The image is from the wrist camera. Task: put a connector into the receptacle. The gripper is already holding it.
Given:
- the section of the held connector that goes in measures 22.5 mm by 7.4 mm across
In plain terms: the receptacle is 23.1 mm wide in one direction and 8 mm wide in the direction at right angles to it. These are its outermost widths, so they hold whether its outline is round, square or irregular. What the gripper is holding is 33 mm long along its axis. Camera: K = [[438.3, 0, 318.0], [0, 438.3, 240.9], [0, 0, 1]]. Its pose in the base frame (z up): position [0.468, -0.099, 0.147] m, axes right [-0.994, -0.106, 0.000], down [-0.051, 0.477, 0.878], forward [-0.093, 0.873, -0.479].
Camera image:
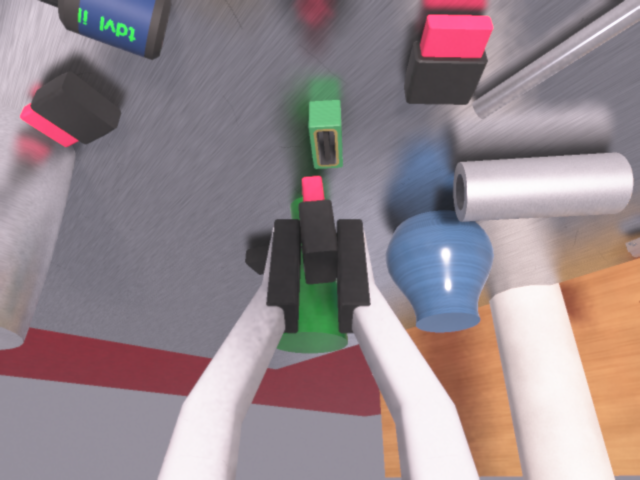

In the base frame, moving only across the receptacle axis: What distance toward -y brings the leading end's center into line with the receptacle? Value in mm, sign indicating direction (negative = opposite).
-11
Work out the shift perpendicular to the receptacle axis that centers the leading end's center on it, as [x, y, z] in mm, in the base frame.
[-7.5, 10.7, 0.0]
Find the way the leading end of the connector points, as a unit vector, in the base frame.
[0.10, 0.02, -0.99]
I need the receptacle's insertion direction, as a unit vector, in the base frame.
[0.00, 0.00, -1.00]
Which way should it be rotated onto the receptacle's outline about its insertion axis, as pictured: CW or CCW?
CCW
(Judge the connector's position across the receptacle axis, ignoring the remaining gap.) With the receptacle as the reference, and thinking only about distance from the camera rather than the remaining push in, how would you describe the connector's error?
Closer to the camera than the target
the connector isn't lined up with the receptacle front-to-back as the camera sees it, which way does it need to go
back, away from the camera
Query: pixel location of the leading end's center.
[312, 194]
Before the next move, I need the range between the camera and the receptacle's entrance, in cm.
20.3 cm
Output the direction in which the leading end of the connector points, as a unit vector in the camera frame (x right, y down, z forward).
[-0.11, -0.87, 0.49]
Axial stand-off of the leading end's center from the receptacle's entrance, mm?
33 mm
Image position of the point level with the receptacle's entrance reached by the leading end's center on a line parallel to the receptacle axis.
[312, 131]
